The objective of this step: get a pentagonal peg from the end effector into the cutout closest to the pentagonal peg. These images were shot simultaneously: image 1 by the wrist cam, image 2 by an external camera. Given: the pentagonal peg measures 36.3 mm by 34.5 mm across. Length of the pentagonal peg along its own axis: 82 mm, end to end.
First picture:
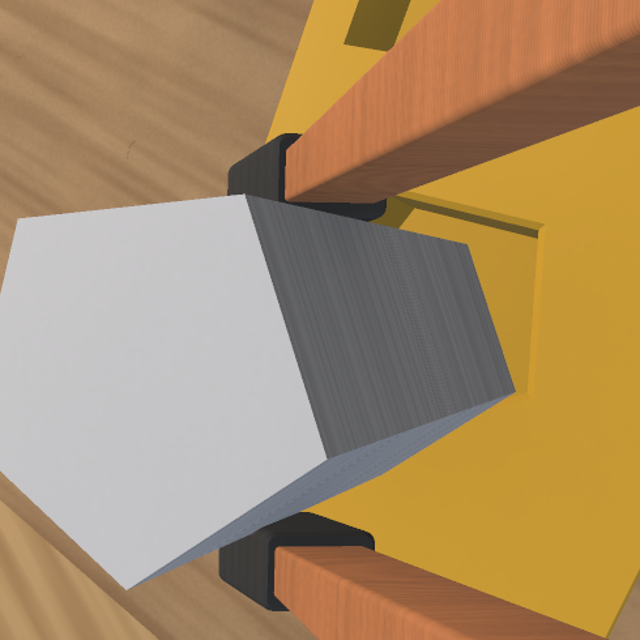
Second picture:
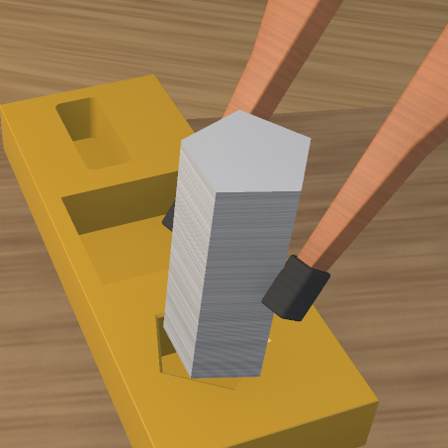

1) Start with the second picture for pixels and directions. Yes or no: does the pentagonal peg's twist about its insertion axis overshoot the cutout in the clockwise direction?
No
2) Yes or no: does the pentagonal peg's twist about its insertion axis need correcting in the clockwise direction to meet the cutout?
Yes
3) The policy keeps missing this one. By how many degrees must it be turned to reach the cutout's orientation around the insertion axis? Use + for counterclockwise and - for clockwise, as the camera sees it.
-19°
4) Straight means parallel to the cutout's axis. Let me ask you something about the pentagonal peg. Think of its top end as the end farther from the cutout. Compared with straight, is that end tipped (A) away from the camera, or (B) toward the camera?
B
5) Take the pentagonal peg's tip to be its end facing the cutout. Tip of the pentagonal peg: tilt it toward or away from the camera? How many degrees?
Toward, 2°
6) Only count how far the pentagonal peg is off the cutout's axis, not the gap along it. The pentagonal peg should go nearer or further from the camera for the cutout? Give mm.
Further, 5.5 mm.
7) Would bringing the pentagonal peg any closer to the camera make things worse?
Yes
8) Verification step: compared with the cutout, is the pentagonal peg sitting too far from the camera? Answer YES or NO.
NO
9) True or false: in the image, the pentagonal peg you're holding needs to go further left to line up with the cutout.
True
